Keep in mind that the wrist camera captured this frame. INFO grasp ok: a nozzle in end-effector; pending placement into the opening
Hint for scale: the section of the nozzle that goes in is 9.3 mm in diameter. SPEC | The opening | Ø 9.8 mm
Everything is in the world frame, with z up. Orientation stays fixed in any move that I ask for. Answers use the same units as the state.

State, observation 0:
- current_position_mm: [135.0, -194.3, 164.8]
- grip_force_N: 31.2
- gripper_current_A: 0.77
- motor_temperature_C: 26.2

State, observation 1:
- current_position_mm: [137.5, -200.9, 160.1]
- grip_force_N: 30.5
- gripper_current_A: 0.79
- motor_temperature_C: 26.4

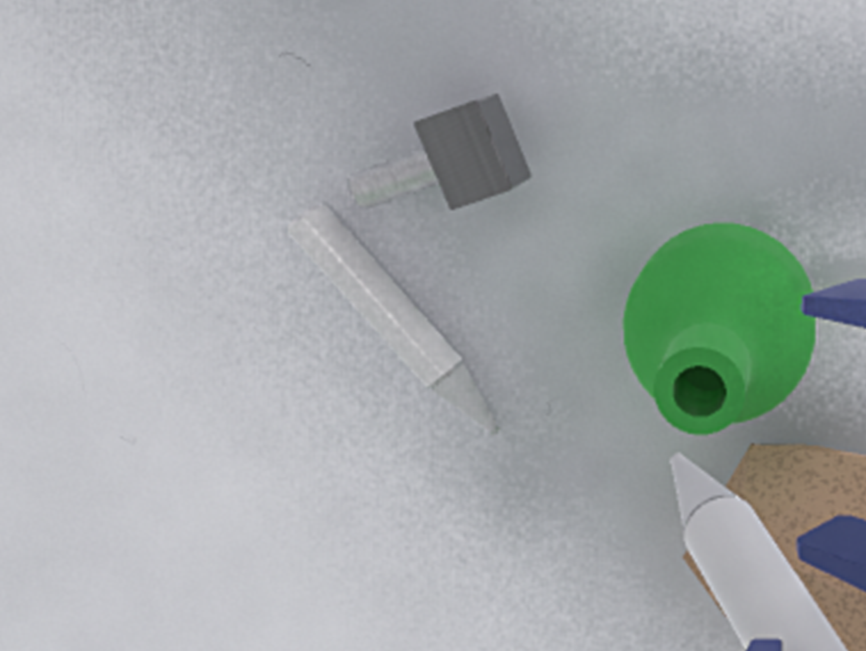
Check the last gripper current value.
0.79 A
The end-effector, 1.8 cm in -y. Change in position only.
[0.0, -18.0, 0.0]
